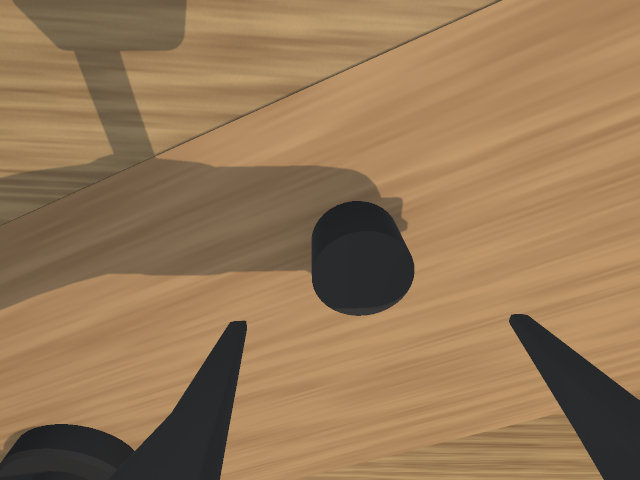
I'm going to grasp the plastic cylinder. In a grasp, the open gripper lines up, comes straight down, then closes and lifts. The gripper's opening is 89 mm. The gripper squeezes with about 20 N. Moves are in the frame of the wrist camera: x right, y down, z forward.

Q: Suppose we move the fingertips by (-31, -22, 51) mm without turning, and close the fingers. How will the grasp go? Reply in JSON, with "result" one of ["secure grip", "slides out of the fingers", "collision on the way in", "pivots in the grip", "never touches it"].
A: {"result": "collision on the way in"}
